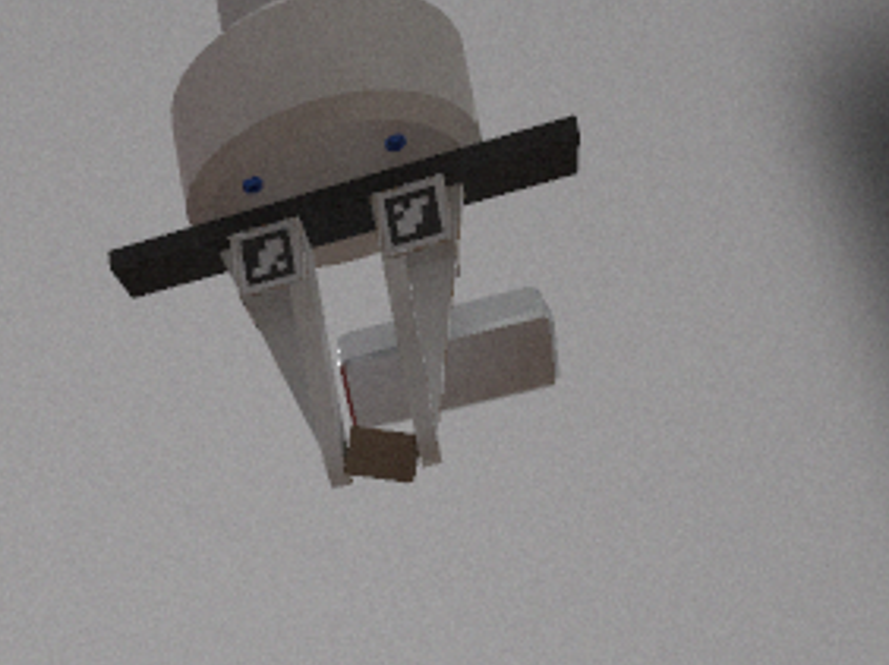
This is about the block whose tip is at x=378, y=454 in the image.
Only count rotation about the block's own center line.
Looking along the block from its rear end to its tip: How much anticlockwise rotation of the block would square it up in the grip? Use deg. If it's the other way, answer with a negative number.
-21
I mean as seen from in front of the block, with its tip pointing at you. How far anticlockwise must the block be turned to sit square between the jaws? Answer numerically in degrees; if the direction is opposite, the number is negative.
21
